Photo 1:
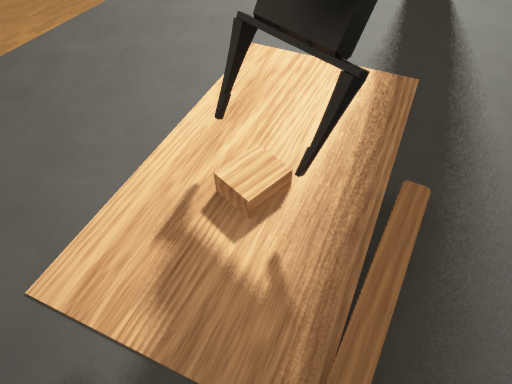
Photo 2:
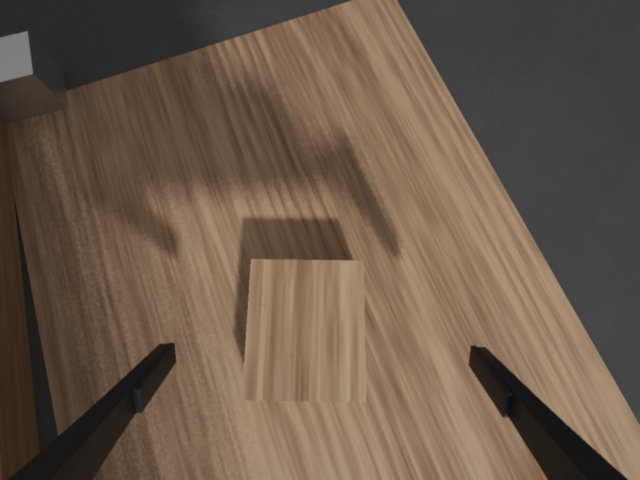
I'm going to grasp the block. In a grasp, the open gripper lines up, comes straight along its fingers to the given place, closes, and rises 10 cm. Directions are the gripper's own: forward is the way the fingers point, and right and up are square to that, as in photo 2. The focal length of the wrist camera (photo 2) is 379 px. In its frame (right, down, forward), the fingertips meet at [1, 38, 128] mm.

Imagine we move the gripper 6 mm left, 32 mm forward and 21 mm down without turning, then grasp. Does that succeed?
Yes.

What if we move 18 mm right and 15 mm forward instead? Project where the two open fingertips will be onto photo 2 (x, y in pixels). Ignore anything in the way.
[240, 330] and [503, 333]

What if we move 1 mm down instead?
[176, 354] and [468, 358]
